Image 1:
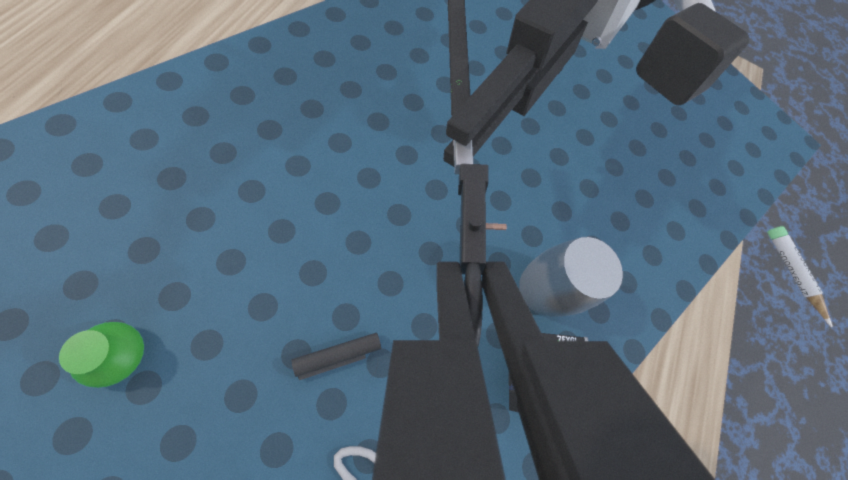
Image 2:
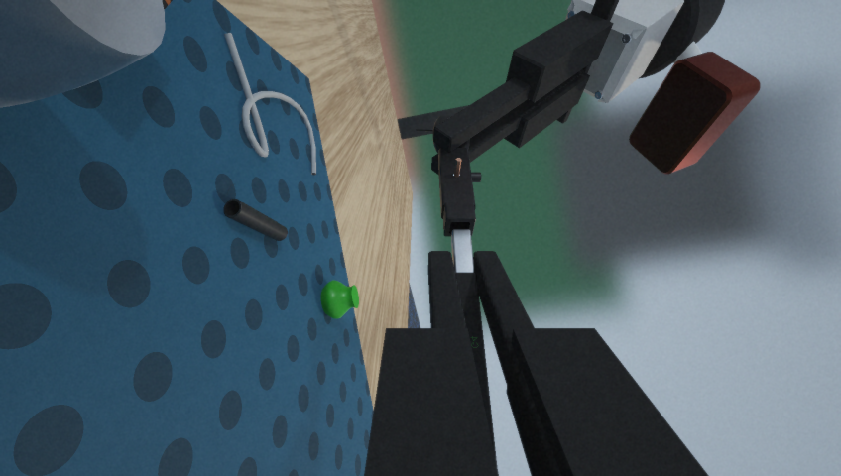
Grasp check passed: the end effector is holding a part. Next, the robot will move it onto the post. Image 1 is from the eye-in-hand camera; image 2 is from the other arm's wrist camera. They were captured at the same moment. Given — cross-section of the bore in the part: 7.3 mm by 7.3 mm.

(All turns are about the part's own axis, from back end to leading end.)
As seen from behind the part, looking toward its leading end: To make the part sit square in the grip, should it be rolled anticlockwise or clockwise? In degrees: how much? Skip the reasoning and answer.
0 deg
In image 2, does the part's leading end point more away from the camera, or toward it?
toward
